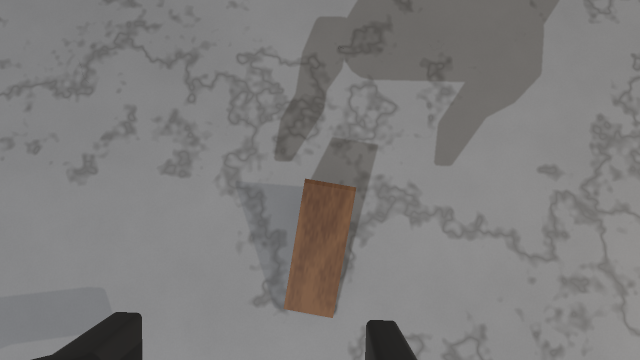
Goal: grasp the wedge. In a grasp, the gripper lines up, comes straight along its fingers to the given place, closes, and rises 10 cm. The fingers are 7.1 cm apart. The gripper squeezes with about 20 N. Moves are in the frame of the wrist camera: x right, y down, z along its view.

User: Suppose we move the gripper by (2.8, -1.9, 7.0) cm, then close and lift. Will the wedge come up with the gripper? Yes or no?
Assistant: Yes

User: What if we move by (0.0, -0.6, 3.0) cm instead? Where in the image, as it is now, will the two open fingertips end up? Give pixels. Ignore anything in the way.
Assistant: (176, 295) and (356, 300)

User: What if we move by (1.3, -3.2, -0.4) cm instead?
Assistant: (177, 242) and (408, 249)
